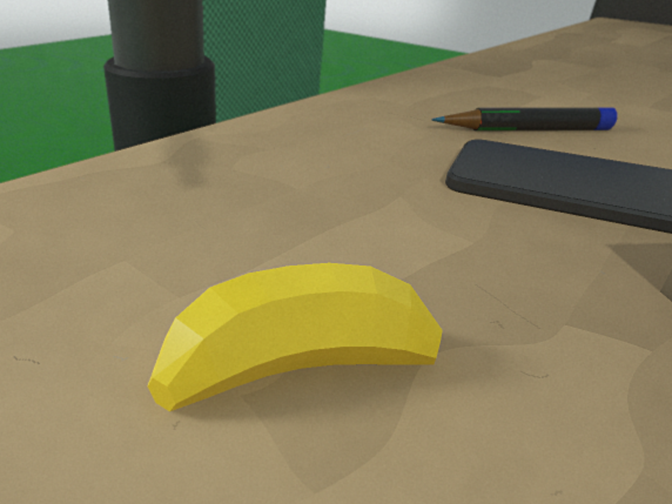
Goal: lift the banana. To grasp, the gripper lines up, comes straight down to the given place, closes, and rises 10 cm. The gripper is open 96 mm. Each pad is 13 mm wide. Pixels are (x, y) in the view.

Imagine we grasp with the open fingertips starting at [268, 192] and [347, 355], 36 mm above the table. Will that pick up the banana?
No
